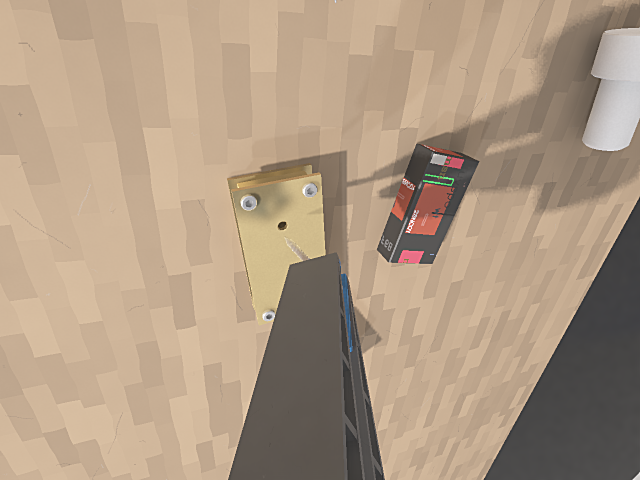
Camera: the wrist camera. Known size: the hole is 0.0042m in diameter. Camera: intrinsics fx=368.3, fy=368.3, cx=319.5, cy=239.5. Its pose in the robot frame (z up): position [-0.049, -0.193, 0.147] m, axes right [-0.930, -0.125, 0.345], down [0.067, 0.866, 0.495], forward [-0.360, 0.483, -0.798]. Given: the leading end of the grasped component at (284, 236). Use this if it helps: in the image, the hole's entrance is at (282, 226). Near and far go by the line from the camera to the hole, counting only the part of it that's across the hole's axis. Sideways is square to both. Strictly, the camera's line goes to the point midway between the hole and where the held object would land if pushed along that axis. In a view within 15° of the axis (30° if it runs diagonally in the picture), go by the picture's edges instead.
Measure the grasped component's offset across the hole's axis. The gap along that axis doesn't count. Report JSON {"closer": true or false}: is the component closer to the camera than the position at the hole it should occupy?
{"closer": true}
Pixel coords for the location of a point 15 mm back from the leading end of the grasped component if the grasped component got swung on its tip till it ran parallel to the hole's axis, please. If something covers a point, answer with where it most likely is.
(295, 257)
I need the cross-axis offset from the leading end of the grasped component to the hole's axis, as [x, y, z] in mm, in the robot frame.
[-2.2, 0.9, 0.0]
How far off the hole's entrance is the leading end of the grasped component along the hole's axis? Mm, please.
11 mm
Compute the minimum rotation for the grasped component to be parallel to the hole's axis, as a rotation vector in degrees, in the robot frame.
[5, 15, 0]
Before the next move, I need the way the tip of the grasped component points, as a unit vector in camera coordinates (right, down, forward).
[-0.56, -0.54, 0.63]
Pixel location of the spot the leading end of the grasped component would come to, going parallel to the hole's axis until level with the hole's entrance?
(277, 224)
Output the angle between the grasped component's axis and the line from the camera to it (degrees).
47 degrees
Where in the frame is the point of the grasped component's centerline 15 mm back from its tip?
(304, 258)
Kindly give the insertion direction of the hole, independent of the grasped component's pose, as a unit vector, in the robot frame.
[0.00, 0.00, -1.00]
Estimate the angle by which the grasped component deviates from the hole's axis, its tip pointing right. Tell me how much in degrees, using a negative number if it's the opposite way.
-10
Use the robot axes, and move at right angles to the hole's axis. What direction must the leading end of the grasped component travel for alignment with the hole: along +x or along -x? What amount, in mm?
-x, 2 mm
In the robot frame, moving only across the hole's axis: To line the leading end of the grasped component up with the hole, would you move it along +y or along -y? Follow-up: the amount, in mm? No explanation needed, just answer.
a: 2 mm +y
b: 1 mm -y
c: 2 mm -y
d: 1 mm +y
d
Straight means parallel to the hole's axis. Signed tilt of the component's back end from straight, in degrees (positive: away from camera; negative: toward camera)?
+12°
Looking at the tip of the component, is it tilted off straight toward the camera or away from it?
Toward
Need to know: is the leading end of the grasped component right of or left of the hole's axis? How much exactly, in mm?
left, 2 mm
